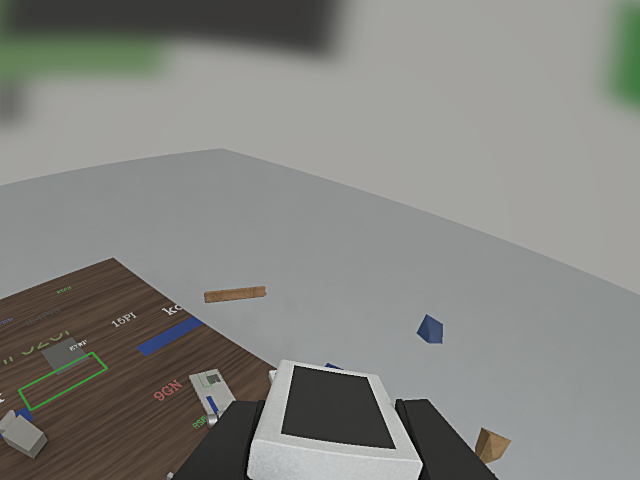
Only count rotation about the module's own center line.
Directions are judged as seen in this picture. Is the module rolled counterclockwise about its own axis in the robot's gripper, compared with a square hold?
no
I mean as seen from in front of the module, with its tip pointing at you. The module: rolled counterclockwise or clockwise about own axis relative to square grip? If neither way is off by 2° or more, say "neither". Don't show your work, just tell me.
counterclockwise
